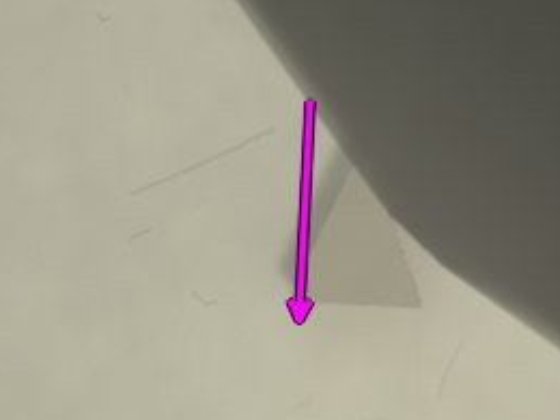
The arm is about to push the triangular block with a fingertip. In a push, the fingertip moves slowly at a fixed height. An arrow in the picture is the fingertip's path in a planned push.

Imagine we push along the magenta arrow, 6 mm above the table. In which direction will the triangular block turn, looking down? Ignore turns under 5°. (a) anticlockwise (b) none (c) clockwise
a
